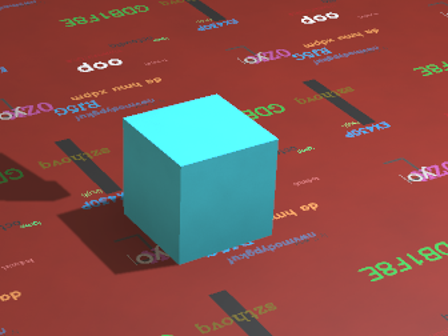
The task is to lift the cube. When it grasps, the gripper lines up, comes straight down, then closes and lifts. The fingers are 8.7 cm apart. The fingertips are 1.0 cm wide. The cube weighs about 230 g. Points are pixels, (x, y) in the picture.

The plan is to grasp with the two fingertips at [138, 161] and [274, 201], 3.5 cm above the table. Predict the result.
A finger hits the cube on the way in.
